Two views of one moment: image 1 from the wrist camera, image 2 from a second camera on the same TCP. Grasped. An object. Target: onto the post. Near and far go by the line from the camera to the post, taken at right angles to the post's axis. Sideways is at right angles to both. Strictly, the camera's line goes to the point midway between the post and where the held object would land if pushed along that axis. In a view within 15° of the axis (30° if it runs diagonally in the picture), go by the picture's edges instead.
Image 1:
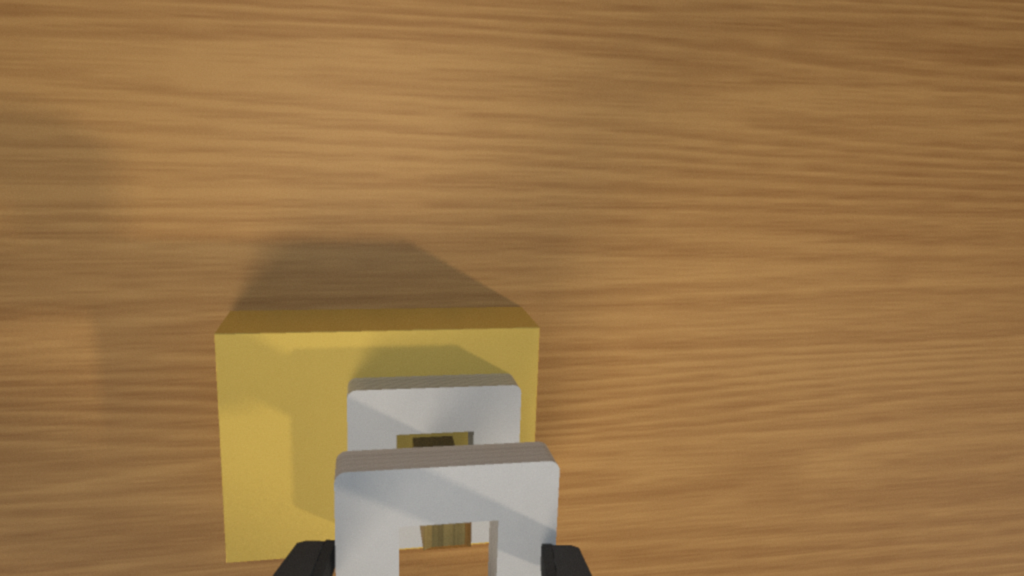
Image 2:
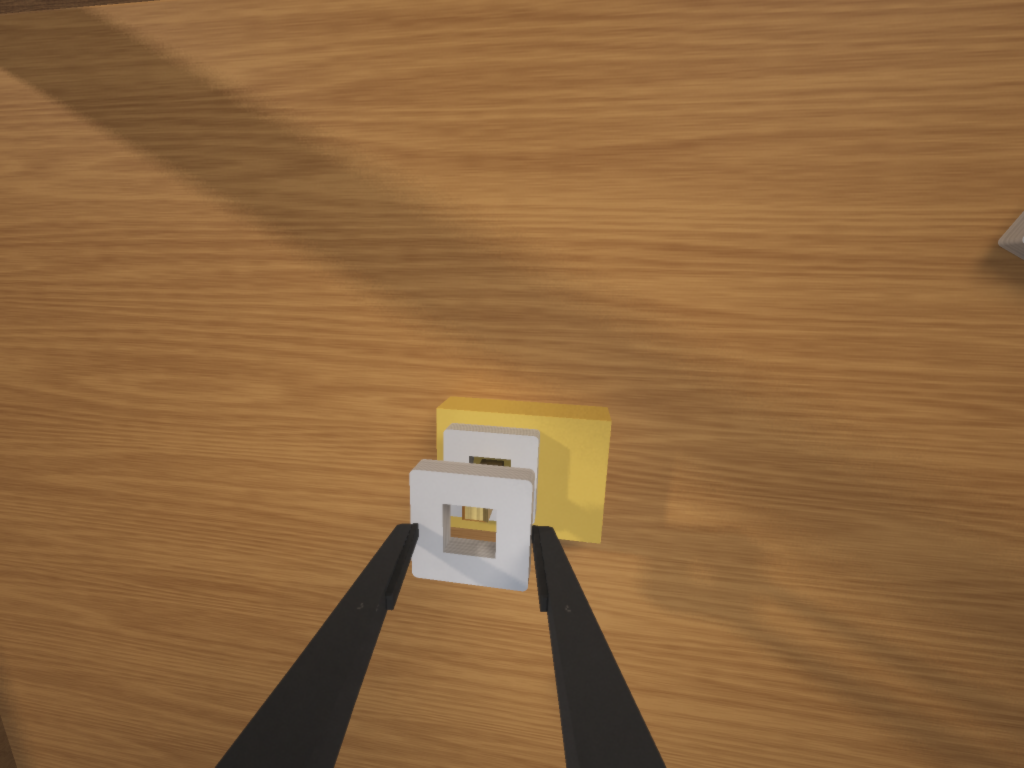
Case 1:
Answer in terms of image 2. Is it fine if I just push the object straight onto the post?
Yes. It's lined up and straight, so guide it straight on.

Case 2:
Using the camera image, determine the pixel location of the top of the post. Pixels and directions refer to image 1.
(448, 530)

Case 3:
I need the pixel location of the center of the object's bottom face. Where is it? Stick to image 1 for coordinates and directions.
(443, 541)

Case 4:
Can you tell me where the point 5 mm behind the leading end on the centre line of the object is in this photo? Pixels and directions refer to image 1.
(446, 556)

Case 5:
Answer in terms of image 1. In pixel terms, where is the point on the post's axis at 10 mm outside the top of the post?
(454, 559)

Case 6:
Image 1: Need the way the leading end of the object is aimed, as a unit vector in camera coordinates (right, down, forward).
[-0.19, -0.21, 0.96]

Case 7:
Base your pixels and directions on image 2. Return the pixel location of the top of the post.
(473, 511)

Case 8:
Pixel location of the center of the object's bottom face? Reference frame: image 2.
(475, 516)

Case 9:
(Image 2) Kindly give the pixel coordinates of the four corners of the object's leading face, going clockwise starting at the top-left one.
(419, 458), (535, 468), (530, 574), (421, 560)

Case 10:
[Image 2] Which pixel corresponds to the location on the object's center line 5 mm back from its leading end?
(472, 524)

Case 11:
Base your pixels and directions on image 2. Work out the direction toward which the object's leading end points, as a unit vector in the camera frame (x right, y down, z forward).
[0.14, -0.22, 0.97]

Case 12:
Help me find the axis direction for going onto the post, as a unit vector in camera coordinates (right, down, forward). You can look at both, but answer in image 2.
[0.15, -0.22, 0.97]

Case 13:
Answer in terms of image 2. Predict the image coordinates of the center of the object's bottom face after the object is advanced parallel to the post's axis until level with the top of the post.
(477, 511)

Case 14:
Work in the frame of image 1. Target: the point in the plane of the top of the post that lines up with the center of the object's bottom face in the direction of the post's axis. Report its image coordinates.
(441, 532)
